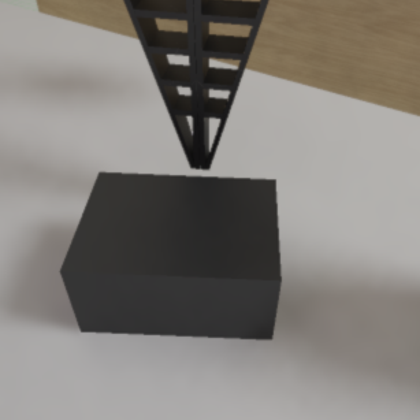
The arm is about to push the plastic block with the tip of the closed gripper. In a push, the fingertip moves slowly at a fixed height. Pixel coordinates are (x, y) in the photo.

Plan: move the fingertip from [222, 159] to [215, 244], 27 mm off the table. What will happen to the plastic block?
It slides, and turns clockwise by about 30° (seen from above).
